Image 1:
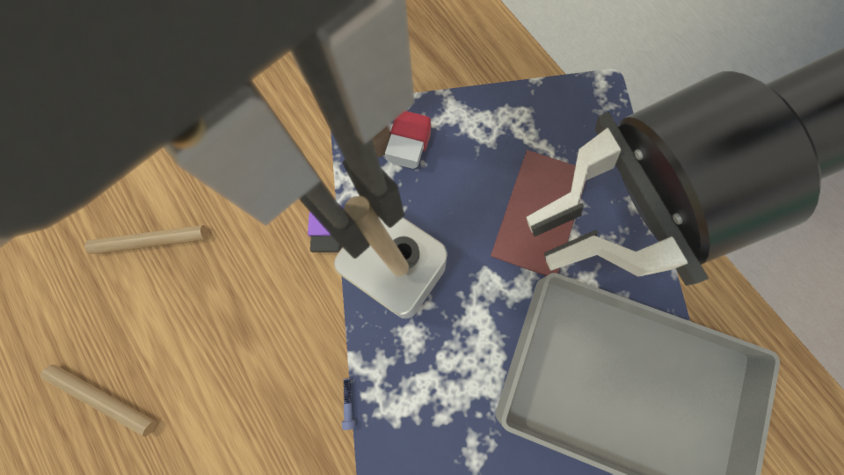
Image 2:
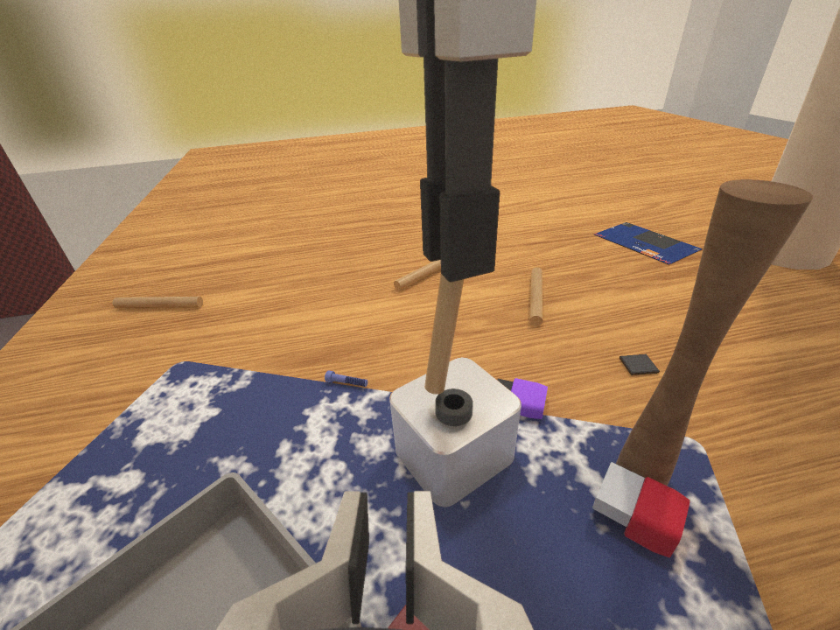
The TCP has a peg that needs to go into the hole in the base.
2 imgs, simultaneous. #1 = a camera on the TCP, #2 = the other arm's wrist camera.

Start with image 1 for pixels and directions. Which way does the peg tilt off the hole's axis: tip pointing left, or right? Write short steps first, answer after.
Tip at (399, 267)
50 mm back along its center line: (376, 235)
If it were straight, that would be at (390, 247)
The difference has a component of 14.4 px left
At about 2.34 px/mm, that's 14.4 / 2.34 = 6.2 mm
Its top leans asin(6.2 / 50) = 7° that way, so its tip points right
=> right
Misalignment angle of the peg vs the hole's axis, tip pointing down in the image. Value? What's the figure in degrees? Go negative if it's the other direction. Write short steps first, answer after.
Tip at (399, 267)
50 mm back along its center line: (376, 235)
If it were straight, that would be at (390, 247)
The difference has a component of 12.6 px up in the image
At about 2.28 px/mm, that's 12.6 / 2.28 = 5.5 mm
Its top leans asin(5.5 / 50) = 6° that way, so its tip points down in the image
=> 6
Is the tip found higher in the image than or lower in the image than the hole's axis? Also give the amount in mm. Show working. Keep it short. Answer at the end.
Tip at (399, 267), hole at (403, 251)
Gap along the axis ≈ 5.0 mm
Pushed straight in, it lands at (400, 269)
Its miss has a component of 17.7 px down in the image
Scale that way ≈ 1.77 px/mm
Offset = 17.7 / 1.77 = 10.0 mm
=> lower, 10.0 mm
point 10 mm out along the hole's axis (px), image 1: (401, 247)
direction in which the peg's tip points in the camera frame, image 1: [0.14, 0.34, 0.93]
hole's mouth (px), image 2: (453, 401)
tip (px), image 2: (434, 387)
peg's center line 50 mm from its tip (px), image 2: (449, 295)
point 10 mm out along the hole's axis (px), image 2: (454, 386)
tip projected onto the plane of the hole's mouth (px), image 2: (434, 394)
